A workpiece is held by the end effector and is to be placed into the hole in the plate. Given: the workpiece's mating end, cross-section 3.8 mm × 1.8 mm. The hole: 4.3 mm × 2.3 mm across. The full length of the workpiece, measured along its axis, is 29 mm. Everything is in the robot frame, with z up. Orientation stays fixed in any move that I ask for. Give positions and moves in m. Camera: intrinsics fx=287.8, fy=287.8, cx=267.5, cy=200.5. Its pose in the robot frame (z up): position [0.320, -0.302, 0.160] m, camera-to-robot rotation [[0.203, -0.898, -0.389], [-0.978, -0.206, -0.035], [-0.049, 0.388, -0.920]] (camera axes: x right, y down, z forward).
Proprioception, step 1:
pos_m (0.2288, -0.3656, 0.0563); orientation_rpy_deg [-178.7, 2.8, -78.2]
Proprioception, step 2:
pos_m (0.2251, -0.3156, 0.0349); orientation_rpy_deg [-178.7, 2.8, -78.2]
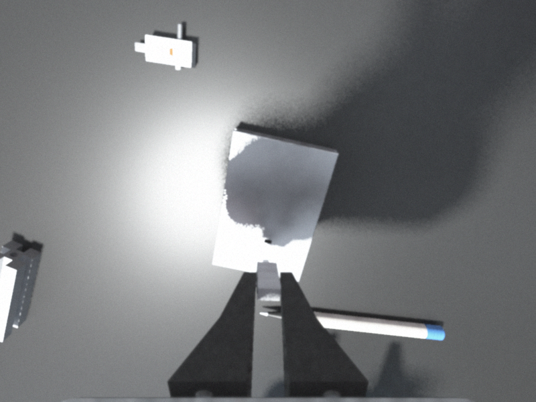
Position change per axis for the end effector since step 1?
(-0.0037, 0.0500, -0.0214)
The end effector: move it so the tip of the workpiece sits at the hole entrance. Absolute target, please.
(0.2310, -0.3151, 0.0236)
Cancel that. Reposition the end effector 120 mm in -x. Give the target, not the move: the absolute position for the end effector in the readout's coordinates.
(0.1051, -0.3156, 0.0349)
